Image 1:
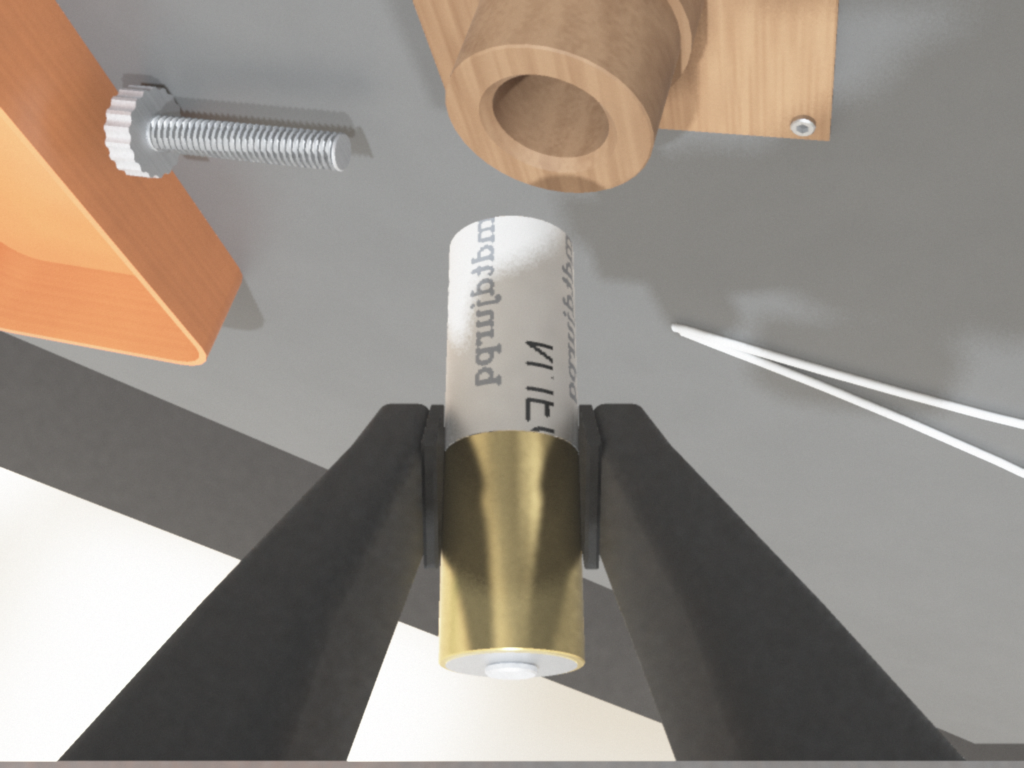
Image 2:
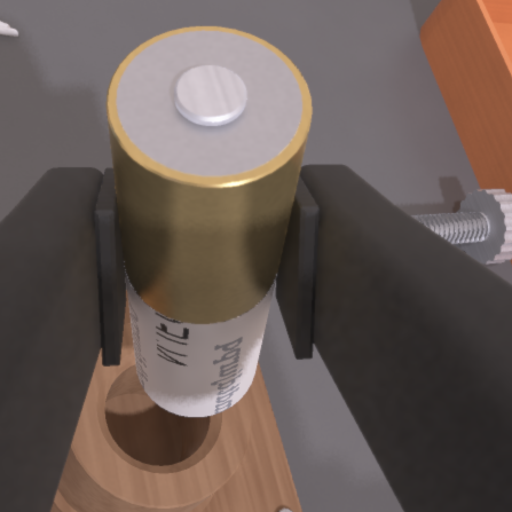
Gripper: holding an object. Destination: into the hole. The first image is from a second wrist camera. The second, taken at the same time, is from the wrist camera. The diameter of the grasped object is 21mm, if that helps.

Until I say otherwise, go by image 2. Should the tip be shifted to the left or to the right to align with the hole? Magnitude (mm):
Right, 0.9 mm
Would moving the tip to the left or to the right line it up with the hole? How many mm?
Right, 0.9 mm
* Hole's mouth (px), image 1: [547, 126]
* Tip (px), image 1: [511, 249]
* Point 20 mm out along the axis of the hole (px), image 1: [517, 214]
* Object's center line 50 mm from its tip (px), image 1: [511, 531]
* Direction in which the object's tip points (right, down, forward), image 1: [0.00, -0.90, 0.43]
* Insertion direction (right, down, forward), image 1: [0.27, -0.87, 0.42]
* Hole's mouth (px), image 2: [161, 408]
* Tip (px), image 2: [196, 359]
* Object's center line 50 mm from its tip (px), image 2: [204, 205]
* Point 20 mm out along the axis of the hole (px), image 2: [189, 373]
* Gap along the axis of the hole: 27.2 mm
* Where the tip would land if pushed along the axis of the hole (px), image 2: [156, 409]
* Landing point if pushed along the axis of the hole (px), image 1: [552, 126]
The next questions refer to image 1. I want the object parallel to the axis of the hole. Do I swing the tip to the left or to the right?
Right
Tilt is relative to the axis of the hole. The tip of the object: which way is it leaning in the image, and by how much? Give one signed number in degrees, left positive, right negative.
16°
